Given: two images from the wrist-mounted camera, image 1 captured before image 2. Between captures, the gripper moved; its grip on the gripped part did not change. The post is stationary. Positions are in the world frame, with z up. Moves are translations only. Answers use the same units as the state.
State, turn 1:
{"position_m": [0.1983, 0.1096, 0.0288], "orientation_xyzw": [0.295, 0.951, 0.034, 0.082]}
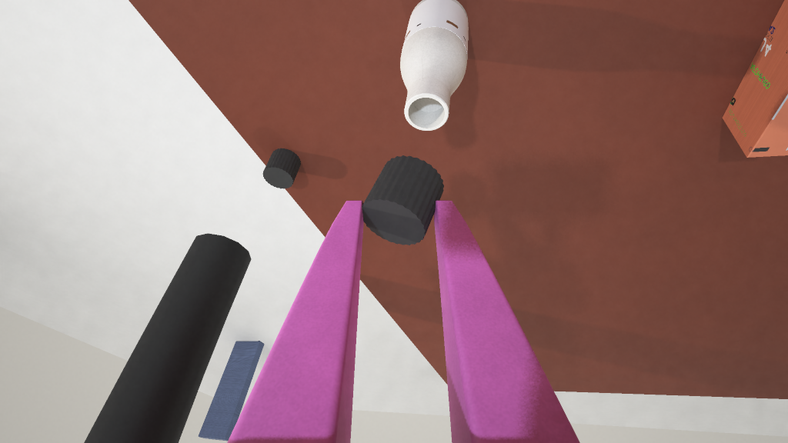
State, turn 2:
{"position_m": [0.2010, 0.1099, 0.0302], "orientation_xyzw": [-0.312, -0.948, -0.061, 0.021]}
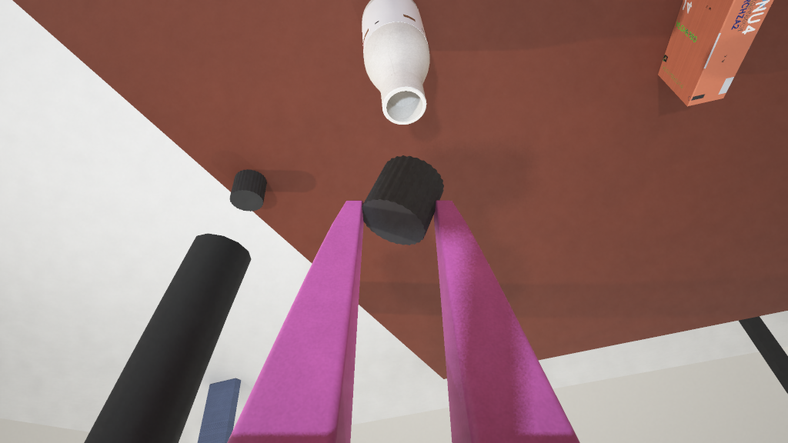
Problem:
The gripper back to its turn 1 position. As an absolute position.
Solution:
[0.1983, 0.1096, 0.0288]
